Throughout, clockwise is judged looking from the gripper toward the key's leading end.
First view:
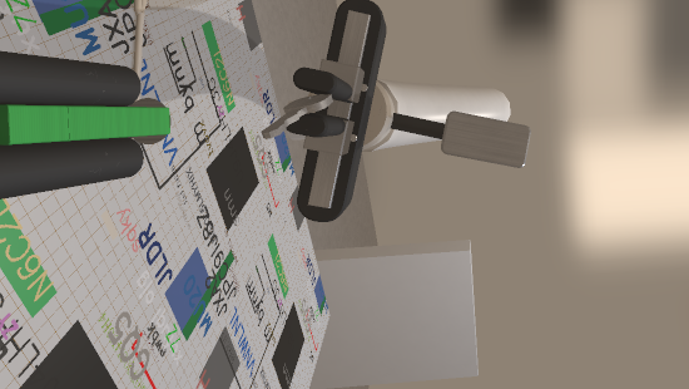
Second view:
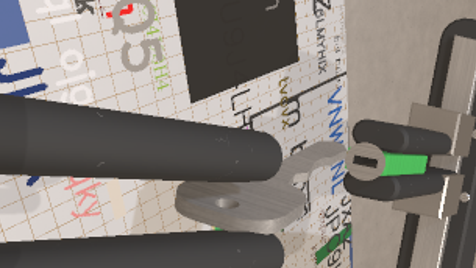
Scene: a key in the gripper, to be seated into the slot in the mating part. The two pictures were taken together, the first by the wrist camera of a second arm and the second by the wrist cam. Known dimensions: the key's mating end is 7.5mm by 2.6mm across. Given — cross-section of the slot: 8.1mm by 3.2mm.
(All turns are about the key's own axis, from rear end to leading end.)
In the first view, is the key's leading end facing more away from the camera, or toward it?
toward

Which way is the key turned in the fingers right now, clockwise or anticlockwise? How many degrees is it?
22° clockwise
